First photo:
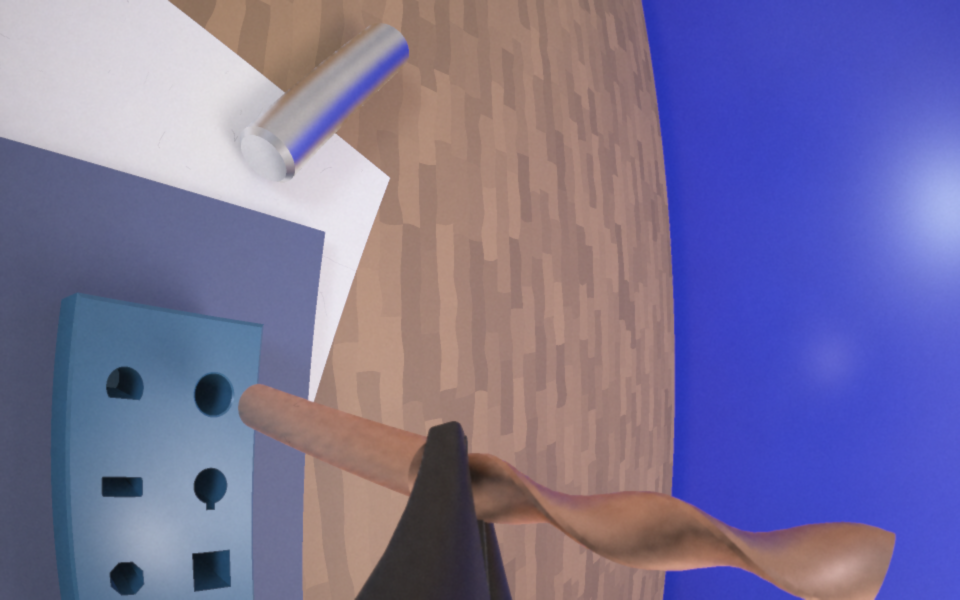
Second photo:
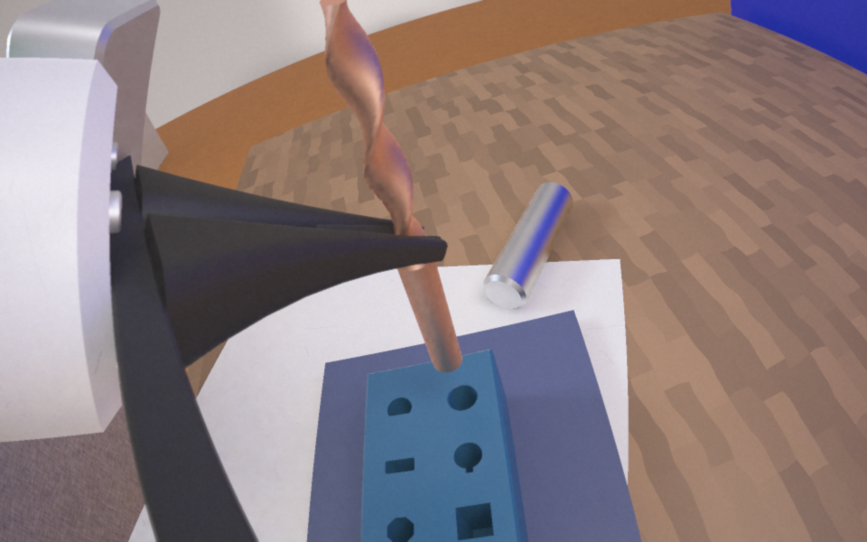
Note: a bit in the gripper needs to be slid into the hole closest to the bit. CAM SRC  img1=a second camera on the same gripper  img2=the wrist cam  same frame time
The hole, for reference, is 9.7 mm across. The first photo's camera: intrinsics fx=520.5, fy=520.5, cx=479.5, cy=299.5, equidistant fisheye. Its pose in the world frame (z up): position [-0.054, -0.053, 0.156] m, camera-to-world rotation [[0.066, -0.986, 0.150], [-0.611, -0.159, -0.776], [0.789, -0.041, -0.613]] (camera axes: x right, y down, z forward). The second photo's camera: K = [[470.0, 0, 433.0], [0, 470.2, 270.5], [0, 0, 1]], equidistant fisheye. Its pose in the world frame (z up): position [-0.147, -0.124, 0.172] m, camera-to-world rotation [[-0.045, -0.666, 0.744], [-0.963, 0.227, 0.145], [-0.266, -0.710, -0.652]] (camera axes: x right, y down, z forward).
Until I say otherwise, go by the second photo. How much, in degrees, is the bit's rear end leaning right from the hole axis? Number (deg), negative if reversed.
3
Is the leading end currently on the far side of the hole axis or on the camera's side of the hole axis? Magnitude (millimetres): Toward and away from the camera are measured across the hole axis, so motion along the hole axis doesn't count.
0.1 mm to the far side
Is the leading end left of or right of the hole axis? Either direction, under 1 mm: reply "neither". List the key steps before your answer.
Leading end at (447, 361), hole at (462, 397)
Gap along the axis ≈ 20.4 mm
Pushed straight in, it lands at (463, 396)
Its miss has a component of 0.8 px right
Scale that way ≈ 3.06 px/mm
Offset = 0.8 / 3.06 = 0.3 mm
Answer: neither
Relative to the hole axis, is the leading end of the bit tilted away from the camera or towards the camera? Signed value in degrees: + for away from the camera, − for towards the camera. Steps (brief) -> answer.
Leading end at (447, 361)
50 mm back along its center line: (408, 240)
If it were straight, that would be at (392, 230)
The difference has a component of 13.9 px towards the camera
At about 2.64 px/mm, that's 13.9 / 2.64 = 5.3 mm
Its rear end leans asin(5.3 / 50) = 6° that way, so its leading end points away from the camera
Answer: 6
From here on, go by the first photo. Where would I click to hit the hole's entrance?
(214, 394)
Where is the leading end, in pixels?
(255, 405)
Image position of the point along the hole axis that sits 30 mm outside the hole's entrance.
(277, 412)
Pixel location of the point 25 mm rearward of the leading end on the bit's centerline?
(334, 437)
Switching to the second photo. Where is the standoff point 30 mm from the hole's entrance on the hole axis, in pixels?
(438, 342)
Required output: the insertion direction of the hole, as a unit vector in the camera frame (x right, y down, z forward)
[0.27, 0.71, 0.65]
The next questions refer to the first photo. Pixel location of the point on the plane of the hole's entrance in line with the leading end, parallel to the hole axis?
(215, 394)
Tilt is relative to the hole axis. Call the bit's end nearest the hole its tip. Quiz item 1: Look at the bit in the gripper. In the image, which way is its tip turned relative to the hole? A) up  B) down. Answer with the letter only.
A
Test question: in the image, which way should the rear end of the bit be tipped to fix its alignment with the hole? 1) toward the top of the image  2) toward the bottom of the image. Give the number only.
1
